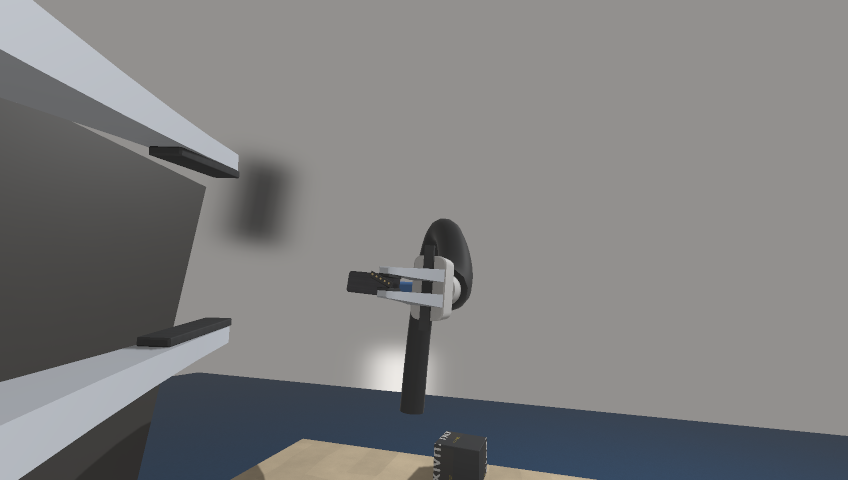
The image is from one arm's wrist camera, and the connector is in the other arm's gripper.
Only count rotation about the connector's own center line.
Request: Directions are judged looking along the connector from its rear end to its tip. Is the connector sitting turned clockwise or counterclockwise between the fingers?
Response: counterclockwise
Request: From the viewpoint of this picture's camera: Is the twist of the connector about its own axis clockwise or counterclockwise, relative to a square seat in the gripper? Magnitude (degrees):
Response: 25° clockwise
